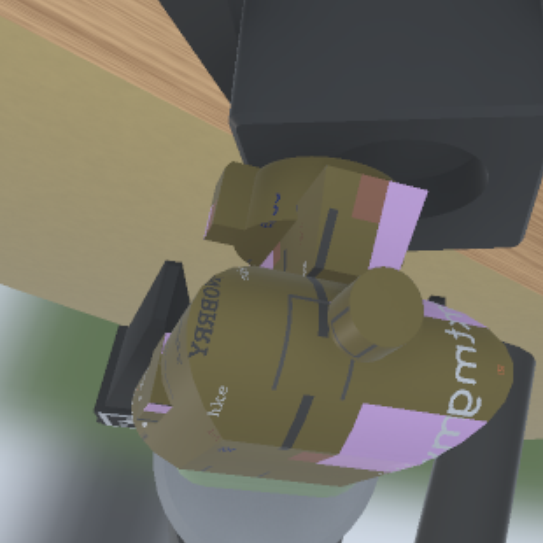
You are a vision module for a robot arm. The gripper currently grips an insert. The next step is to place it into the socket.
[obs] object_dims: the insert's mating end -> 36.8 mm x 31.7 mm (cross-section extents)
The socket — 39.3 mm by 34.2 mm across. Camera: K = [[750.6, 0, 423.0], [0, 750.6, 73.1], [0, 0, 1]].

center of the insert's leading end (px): (327, 193)
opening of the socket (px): (403, 183)
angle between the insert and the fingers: 90°
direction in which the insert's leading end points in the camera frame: [0.05, -0.81, 0.58]
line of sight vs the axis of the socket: 63°
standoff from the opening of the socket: 2 mm
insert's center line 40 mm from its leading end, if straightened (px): (320, 411)
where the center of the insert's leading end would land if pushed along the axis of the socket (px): (328, 185)
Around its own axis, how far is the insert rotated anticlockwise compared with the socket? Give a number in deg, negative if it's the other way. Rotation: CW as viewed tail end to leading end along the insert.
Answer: -24
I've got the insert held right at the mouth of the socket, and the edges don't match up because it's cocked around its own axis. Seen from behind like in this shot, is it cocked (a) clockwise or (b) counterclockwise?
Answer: a
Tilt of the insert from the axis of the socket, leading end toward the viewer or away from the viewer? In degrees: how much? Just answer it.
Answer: toward, 1°
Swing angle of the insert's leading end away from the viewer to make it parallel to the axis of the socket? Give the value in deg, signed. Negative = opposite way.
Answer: 1
